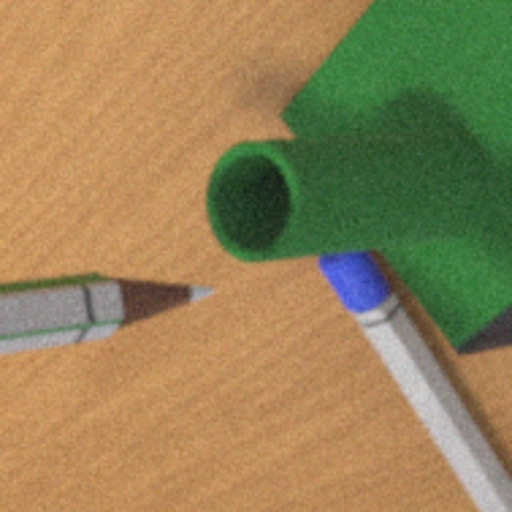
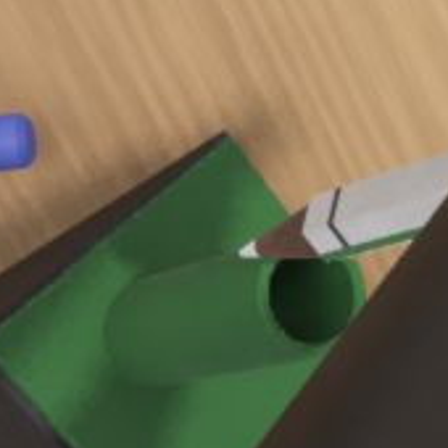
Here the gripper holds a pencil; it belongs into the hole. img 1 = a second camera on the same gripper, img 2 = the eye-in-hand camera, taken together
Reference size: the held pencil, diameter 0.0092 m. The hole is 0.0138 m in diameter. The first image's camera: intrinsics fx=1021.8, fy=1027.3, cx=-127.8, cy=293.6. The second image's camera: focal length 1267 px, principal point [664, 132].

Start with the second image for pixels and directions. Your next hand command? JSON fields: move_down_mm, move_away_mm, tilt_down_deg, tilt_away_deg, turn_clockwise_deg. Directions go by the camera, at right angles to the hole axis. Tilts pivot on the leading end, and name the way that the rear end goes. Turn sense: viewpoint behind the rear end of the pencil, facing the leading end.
{"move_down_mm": 7.7, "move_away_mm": 11.1, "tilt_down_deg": 0, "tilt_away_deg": 0, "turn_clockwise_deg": 0}
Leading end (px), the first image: [211, 290]
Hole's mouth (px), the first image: [248, 202]
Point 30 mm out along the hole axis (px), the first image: [78, 216]
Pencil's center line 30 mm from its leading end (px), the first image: [43, 312]
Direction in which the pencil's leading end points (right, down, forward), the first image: [0.89, -0.10, 0.44]
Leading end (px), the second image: [242, 252]
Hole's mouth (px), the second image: [315, 293]
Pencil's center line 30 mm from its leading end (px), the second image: [385, 211]
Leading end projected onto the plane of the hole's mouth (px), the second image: [231, 256]
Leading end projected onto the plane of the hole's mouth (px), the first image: [225, 288]

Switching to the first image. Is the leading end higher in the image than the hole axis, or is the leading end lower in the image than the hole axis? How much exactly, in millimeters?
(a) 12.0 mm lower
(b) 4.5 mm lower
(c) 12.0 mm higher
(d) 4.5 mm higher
a

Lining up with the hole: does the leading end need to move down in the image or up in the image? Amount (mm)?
Up, 12.0 mm
